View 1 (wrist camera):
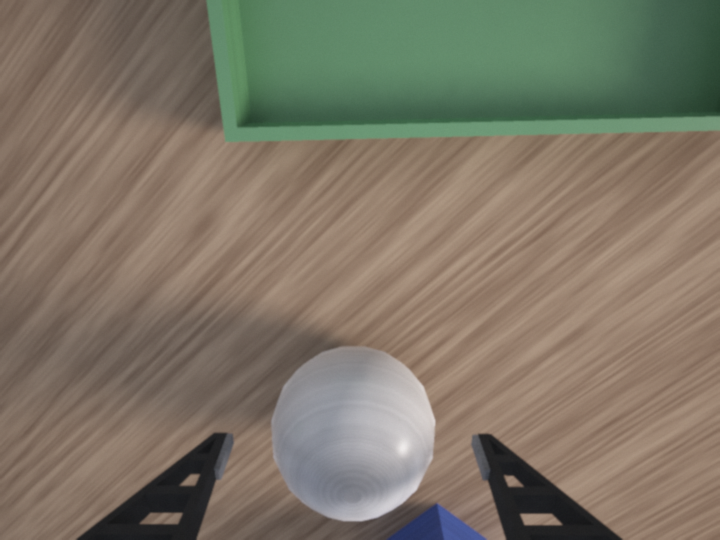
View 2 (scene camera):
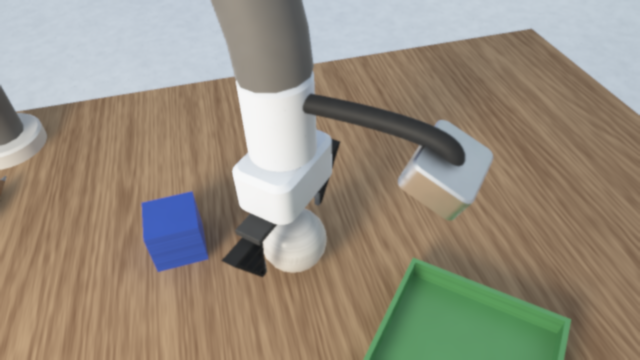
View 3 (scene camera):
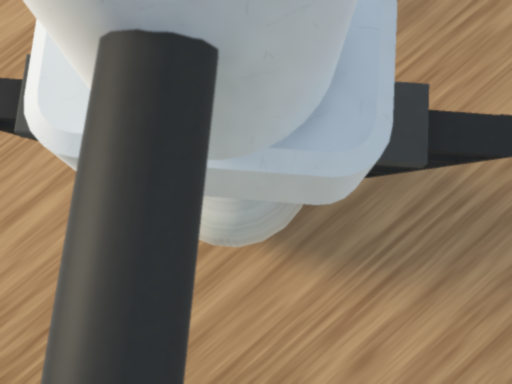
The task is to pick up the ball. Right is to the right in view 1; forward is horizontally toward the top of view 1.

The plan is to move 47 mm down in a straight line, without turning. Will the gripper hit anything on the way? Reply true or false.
true
